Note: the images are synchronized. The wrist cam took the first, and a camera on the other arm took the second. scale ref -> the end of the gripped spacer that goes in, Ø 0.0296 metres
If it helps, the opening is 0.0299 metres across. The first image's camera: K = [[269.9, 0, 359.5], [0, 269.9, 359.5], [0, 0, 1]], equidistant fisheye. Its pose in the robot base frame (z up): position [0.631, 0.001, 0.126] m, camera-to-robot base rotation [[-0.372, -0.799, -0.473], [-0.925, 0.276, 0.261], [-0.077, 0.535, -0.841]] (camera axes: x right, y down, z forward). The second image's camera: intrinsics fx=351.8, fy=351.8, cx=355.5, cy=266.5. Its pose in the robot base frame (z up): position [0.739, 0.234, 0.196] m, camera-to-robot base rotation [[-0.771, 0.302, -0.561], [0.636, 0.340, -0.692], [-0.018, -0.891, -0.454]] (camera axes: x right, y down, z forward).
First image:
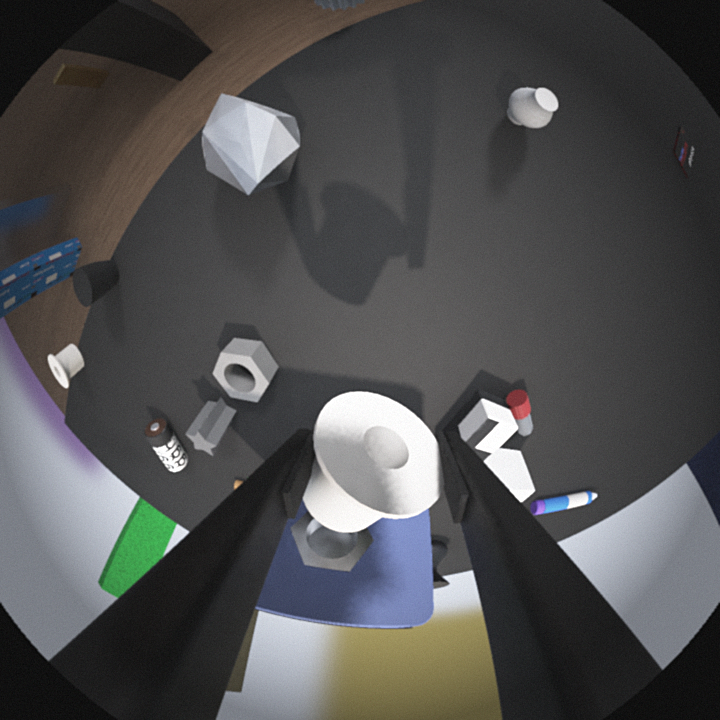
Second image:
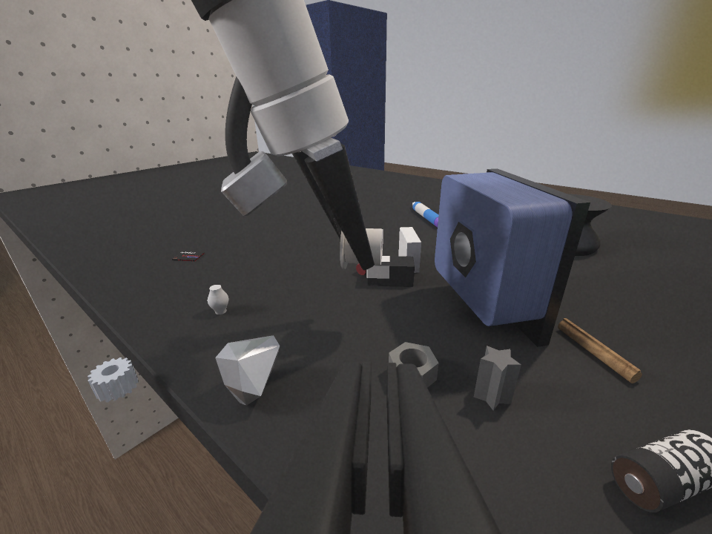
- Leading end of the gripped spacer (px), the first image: [342, 492]
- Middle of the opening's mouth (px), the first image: [331, 535]
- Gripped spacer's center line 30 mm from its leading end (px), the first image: [384, 449]
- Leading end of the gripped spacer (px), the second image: [381, 247]
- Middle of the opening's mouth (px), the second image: [462, 249]
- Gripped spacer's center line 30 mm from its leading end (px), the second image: [345, 245]
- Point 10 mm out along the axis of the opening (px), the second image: [451, 250]
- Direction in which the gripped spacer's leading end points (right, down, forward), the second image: [0.99, 0.06, -0.12]
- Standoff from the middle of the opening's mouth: 70.7 mm
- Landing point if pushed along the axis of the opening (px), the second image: [461, 239]
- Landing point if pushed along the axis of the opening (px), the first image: [334, 549]
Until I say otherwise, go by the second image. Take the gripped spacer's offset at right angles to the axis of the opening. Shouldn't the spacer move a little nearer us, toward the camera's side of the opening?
No
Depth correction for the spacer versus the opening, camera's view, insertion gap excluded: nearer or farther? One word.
farther
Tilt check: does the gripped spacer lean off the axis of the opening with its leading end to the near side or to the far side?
Near side
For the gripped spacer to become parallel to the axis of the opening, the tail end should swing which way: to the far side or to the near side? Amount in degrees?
Near side, 17.0 deg
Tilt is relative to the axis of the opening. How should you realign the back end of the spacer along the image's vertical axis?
Tilt it down
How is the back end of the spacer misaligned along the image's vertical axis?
Tilted up
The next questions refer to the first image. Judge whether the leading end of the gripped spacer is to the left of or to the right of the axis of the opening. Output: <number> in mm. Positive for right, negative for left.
2.5
